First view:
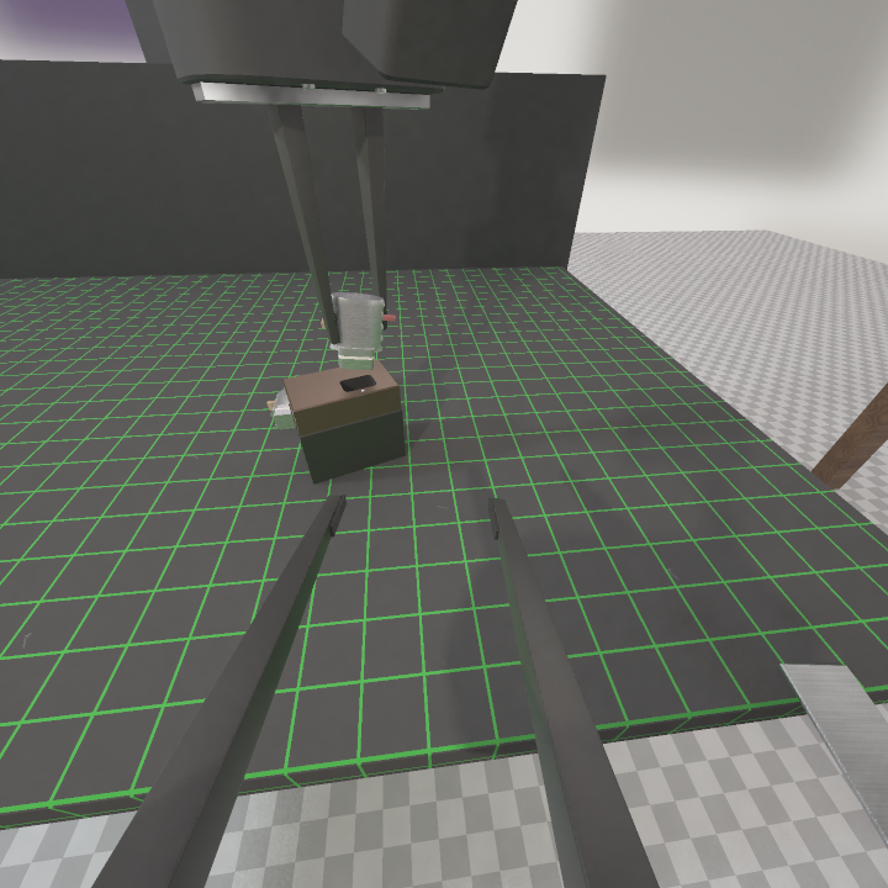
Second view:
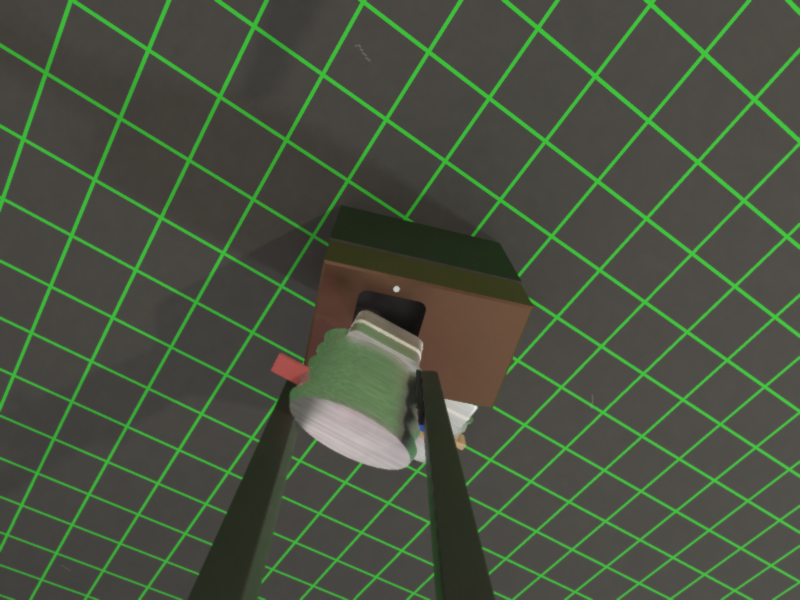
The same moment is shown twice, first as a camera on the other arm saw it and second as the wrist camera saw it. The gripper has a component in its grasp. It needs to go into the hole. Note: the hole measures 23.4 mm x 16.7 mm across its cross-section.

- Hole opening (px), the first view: (358, 383)
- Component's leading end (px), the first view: (356, 364)
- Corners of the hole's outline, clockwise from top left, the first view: (338, 381), (370, 374), (378, 384), (344, 392)
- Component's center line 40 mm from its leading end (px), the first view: (357, 306)
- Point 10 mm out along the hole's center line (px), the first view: (356, 370)
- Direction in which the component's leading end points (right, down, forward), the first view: [-0.15, 0.80, 0.58]
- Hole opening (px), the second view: (388, 317)
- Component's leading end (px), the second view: (383, 342)
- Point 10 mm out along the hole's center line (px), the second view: (388, 332)
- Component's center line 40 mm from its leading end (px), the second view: (355, 418)
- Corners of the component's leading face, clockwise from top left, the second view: (363, 307), (424, 340), (401, 376), (342, 344)
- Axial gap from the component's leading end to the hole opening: 13 mm
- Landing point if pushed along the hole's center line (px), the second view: (383, 323)
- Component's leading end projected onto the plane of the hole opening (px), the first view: (358, 381)
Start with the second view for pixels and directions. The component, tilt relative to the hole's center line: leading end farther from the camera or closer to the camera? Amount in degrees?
Farther, 1.9°
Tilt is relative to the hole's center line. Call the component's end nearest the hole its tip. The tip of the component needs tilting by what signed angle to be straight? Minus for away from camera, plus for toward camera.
+1.9°
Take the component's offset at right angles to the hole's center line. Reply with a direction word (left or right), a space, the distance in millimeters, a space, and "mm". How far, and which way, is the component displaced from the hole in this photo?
left 2 mm
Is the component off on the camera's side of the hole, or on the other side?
the other side
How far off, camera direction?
2 mm too far from the camera.
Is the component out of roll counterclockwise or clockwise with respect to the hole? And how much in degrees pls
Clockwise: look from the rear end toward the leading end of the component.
Clockwise, 14.0°
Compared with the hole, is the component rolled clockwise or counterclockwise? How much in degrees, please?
Clockwise, 14.0°
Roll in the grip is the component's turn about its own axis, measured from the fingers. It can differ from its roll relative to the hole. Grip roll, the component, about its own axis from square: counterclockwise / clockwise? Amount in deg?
Clockwise, 26.1°
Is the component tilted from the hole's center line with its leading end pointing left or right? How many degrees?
Right, 8.8°
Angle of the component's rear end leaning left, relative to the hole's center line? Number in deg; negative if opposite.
+8.8
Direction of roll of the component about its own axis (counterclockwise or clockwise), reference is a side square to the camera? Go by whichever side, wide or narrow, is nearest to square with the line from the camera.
Clockwise
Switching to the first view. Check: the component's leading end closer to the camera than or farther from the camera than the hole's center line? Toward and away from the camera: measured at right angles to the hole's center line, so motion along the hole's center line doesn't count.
Farther
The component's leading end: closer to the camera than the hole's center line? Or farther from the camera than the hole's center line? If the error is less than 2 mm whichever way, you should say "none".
Farther
